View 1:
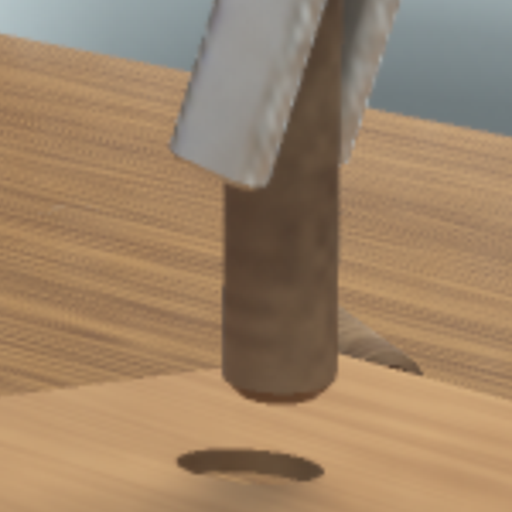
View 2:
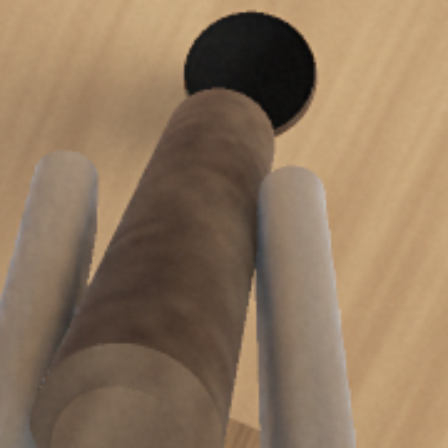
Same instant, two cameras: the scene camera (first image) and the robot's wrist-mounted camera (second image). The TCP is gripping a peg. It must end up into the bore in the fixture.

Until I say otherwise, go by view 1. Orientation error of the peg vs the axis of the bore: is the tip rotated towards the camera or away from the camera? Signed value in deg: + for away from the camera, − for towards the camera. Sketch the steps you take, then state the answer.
If it were straight, the peg would be seen about 78° from end-on
It's seen about 72° from end-on
Its back end leans 78 - 72 = 6° towards the camera, so its tip points away from the camera
=> 6

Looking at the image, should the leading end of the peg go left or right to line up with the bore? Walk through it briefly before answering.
Tip at [279, 391], bore at [250, 466]
Gap along the axis ≈ 8.7 mm
Pushed straight in, it lands at [273, 478]
Its miss has a component of 24.5 px right
Scale that way ≈ 10.11 px/mm
Offset = 24.5 / 10.11 = 2.4 mm
=> Left

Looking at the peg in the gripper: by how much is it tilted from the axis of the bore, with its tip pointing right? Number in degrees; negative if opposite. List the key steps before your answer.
Tip at [279, 391]
20 mm back along its center line: [281, 195]
If it were straight, that would be at [291, 191]
The difference has a component of 9.6 px left
At about 10.25 px/mm, that's 9.6 / 10.25 = 0.9 mm
Its back end leans asin(0.9 / 20) = 3° that way, so its tip points right
=> 3

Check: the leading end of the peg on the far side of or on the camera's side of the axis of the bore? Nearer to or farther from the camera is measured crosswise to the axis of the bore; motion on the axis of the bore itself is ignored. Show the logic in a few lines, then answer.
View 1: tip at [279, 391], bore at [250, 466]
View 2: tip at [221, 137], bore at [250, 77]
Let g be the gap along the axis, d the offset away from view 1's camera, and s the offset to the right in view 1
s ≈ 2.4 mm
In view 1 it looks 7.4 mm out along the axis: 0.97 g + 0.23 d = 7.4
In view 2 it looks -3.7 mm across the axis (right is positive): 0.97 d + 0.24 s = -3.7
Solving: g = 8.7 mm, d = -4.4 mm
=> Camera's side

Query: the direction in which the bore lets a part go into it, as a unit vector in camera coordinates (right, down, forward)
[-0.05, 0.99, 0.08]

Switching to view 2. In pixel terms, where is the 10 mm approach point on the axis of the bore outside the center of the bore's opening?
[253, 105]

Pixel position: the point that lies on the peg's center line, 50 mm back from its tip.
[133, 411]

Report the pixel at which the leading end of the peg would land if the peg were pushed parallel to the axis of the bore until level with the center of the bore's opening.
[220, 111]
